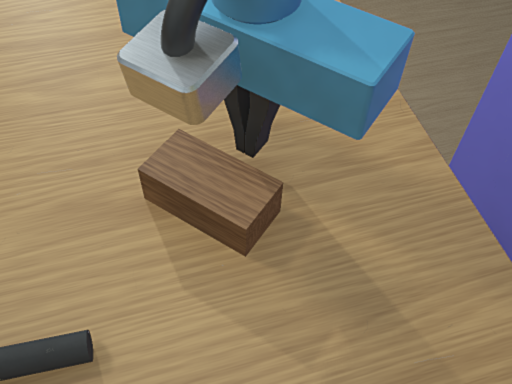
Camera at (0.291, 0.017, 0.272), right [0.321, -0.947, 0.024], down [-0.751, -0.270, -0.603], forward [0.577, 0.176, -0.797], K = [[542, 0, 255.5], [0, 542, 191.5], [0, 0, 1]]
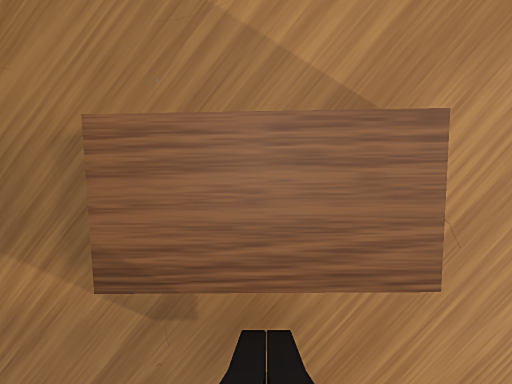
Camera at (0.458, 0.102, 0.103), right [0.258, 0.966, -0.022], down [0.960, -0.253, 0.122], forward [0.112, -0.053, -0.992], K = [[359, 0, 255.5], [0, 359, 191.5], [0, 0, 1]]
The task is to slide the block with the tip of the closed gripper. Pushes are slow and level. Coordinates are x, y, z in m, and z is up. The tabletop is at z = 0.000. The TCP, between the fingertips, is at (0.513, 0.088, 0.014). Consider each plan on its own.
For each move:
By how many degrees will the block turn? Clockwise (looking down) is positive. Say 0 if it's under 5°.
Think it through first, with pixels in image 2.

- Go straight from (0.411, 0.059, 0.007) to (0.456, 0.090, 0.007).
Center of mass: (264, 195)
Path: (55, 12) to (218, 153)
The line of the push goes through the center of mass.
The fingertip meets that side 48° from head-on, so it slides along it, and the force ends up right of the center of mass.
That turns it counterclockwise.
Answer: -11

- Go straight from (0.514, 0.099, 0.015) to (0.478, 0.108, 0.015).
Center of mass: (264, 195)
Path: (305, 357) to (305, 220)
Looking along the push, its line passes 0.010 m right of the center of mass.
Pushing on the right turns it counterclockwise.
Answer: -9
